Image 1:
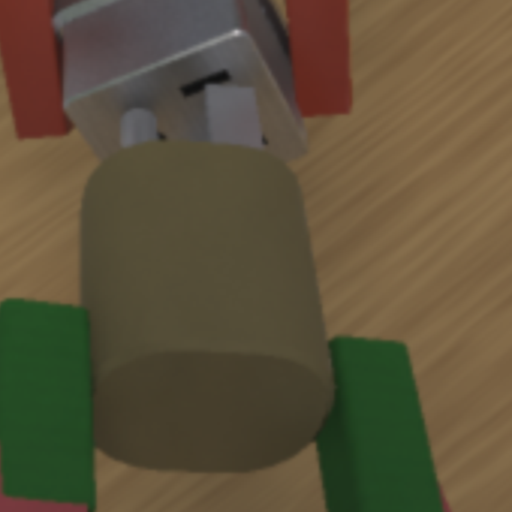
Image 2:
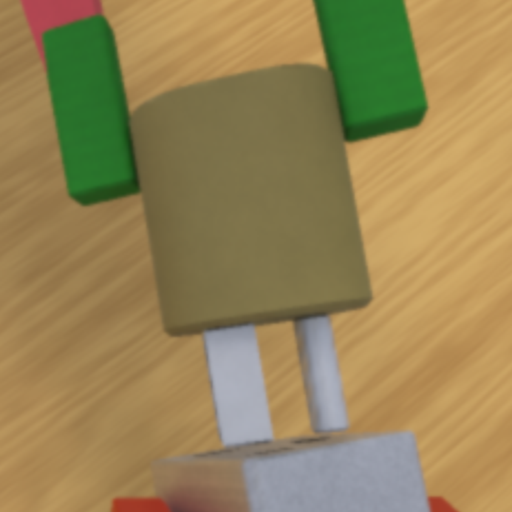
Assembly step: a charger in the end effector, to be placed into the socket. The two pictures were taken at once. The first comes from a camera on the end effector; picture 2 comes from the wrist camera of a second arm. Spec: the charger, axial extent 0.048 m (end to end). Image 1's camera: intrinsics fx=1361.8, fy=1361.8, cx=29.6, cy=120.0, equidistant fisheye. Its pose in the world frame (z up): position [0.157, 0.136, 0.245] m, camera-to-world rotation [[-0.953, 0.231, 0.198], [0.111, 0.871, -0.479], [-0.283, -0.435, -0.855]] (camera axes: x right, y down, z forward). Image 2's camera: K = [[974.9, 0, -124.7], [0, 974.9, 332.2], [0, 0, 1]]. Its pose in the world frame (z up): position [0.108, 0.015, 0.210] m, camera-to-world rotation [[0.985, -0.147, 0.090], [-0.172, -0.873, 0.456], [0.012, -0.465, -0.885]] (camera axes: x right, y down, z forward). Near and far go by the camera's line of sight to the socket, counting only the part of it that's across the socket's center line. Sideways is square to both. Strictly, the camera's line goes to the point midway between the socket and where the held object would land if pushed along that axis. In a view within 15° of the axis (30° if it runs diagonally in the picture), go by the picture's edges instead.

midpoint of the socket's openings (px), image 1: (189, 129)
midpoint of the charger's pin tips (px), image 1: (182, 123)
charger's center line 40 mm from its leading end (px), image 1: (203, 357)
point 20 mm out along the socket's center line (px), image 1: (201, 237)
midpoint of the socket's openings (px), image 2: (274, 446)
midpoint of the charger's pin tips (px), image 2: (284, 437)
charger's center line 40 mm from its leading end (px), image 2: (236, 153)
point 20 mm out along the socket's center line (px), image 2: (248, 305)
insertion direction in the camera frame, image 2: [0.15, 0.98, -0.10]
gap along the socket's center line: 1 mm
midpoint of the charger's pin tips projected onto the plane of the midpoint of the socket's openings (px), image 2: (286, 446)
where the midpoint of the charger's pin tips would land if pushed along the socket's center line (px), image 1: (181, 117)
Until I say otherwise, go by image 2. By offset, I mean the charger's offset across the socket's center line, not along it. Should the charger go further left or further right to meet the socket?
left
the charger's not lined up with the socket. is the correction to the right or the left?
to the left
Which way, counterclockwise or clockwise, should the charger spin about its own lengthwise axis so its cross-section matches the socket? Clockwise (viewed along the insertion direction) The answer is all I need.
counterclockwise
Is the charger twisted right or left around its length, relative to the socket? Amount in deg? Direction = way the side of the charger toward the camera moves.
left, 33°
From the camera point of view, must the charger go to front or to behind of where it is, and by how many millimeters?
To behind, 2 mm
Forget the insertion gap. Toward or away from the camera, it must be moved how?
Away from the camera
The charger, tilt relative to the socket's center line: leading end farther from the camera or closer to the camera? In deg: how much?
farther, 1°
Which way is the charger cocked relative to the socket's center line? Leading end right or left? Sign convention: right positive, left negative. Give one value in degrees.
-1
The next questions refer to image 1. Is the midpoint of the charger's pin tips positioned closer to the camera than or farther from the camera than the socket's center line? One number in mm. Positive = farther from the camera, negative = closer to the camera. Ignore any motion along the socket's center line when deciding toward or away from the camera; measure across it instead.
-2
